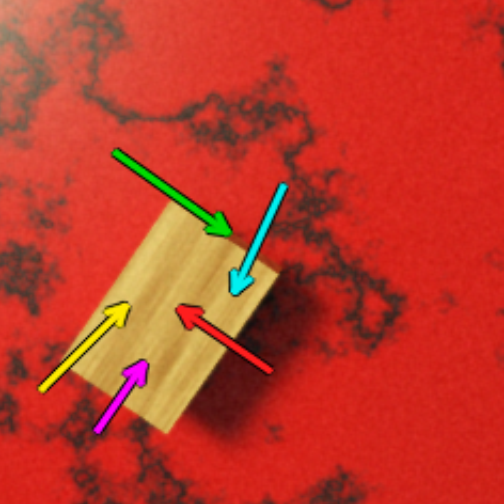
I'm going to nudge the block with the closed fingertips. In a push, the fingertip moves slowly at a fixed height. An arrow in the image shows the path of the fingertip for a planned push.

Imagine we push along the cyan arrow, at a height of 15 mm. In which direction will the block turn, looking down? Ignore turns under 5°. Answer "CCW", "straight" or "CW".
CW
